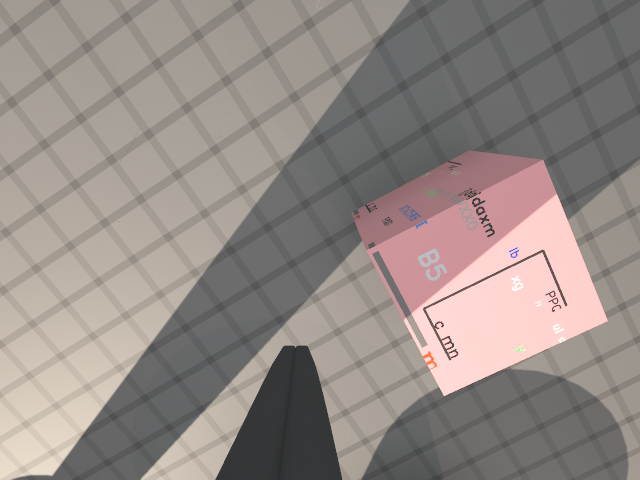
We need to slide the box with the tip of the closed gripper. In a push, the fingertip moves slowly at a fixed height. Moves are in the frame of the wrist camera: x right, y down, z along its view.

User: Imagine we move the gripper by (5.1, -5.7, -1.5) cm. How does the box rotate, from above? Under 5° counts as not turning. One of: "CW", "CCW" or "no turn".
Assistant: CW

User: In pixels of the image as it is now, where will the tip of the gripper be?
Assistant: (419, 225)

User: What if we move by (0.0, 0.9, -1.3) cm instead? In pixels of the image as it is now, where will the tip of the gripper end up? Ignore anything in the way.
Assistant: (294, 386)

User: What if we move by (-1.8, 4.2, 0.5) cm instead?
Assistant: (256, 446)

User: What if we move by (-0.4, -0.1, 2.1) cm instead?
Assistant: (291, 343)

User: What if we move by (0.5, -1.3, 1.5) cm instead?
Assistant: (308, 321)
